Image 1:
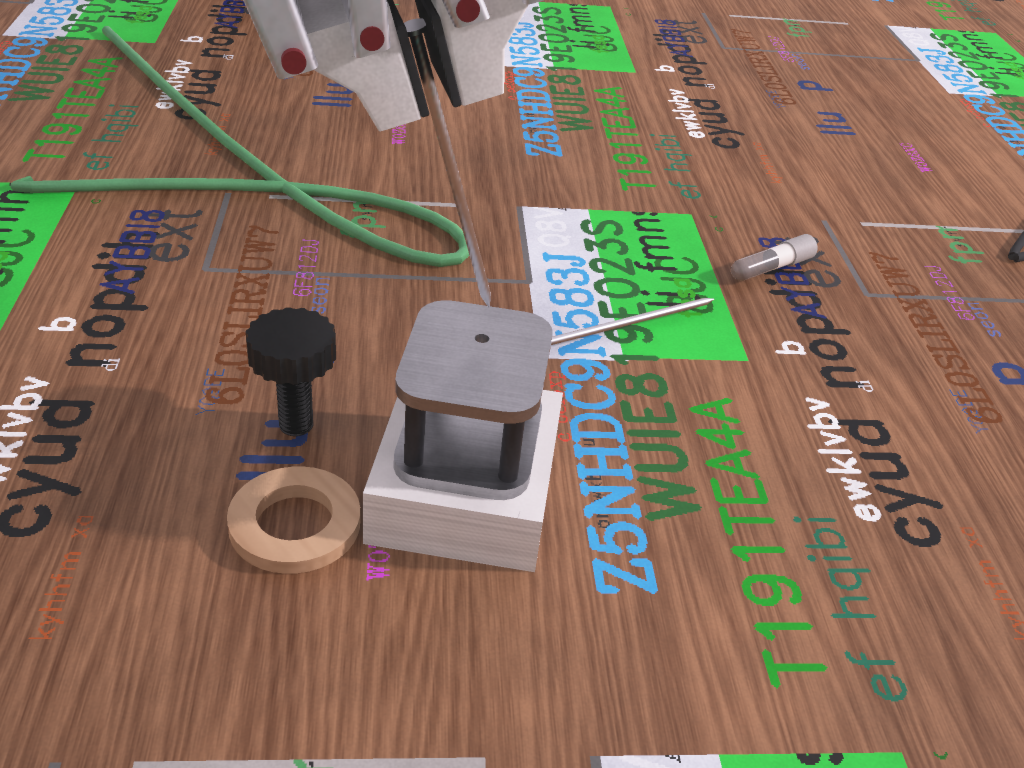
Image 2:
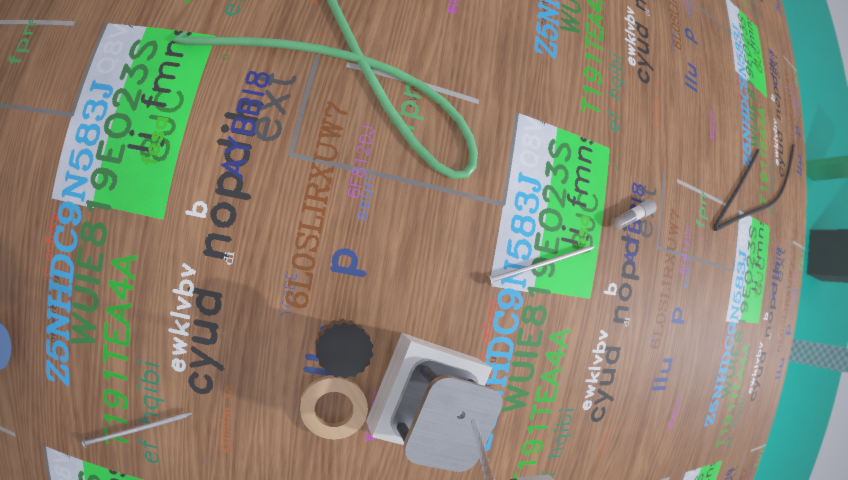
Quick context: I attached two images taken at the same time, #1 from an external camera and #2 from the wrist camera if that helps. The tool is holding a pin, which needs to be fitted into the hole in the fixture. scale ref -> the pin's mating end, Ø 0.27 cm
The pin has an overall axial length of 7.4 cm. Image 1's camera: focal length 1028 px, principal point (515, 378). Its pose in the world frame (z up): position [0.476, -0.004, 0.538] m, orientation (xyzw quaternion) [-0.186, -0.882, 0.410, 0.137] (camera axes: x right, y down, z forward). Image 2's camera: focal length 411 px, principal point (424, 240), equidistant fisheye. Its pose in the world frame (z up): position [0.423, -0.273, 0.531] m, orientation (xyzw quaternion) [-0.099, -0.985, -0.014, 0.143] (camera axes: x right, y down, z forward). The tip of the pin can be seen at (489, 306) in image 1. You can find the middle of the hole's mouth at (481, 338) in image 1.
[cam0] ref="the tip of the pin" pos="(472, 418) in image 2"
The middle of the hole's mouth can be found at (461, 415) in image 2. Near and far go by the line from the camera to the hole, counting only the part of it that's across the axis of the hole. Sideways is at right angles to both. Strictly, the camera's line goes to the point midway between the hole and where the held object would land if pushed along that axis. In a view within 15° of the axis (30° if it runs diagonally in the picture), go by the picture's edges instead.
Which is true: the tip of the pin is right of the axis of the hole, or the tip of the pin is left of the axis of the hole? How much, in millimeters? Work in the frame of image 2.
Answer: Right, 2.5 mm
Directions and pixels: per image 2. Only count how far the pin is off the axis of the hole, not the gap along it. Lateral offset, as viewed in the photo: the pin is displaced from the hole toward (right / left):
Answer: Right
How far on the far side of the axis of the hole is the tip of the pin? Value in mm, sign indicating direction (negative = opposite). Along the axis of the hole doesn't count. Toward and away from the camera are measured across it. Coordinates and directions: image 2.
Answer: -0.3
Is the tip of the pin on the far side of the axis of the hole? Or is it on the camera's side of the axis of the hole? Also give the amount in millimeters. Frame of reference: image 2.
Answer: Camera's side, 0.3 mm
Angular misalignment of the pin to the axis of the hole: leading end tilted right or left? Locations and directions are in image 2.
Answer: Right
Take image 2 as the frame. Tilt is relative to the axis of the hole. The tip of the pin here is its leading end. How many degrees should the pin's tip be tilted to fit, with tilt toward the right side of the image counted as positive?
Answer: -12.6°
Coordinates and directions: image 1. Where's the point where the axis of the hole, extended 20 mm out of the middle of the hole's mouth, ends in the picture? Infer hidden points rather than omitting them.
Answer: (487, 272)
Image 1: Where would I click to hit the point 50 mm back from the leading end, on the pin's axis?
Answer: (441, 131)
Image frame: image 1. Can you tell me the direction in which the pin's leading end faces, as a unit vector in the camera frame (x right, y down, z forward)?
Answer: [0.19, 0.72, 0.67]
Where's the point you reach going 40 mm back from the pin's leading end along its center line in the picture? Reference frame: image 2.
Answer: (486, 469)
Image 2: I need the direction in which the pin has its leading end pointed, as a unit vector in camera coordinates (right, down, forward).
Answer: [0.00, 0.00, 1.00]
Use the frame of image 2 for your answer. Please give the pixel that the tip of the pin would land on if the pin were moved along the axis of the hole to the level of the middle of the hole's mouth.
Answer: (465, 410)
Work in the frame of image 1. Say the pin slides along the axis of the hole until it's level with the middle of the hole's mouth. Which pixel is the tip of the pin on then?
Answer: (486, 333)
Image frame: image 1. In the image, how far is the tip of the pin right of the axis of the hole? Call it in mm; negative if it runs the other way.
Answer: 1.1
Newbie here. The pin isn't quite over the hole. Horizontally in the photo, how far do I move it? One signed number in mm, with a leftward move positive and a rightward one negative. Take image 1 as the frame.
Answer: +1.1 mm
